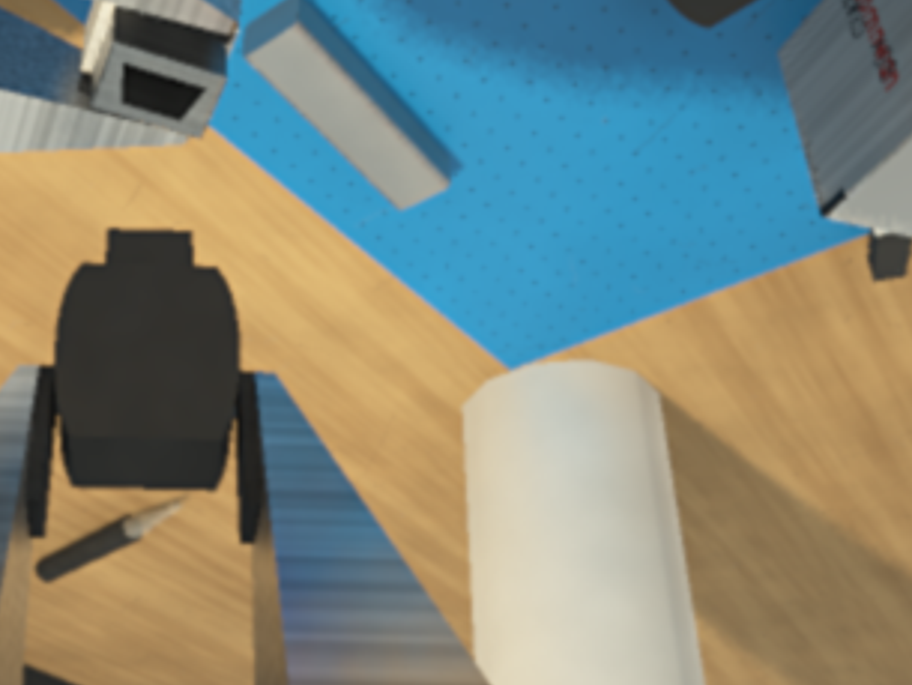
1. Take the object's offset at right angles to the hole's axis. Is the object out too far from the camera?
Yes
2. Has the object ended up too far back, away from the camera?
Yes
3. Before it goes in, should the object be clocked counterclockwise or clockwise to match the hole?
clockwise
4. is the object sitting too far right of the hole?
no
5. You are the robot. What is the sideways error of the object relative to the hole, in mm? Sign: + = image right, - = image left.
-0.7 mm
